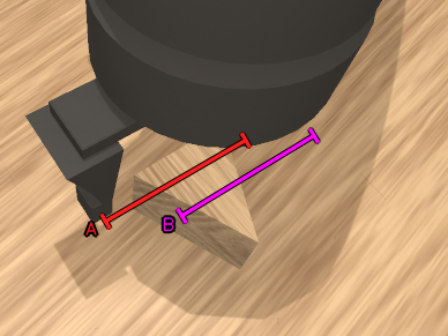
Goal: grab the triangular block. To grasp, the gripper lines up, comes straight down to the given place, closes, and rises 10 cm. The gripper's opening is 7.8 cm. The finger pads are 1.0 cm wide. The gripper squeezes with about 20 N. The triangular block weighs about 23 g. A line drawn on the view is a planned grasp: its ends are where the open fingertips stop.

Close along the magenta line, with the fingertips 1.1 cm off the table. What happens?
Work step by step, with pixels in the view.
Open fingertips: (181, 215) and (314, 135)
Way in: a finger hits the triangular block at (194, 208).
Answer: A finger hits the triangular block on the way in.
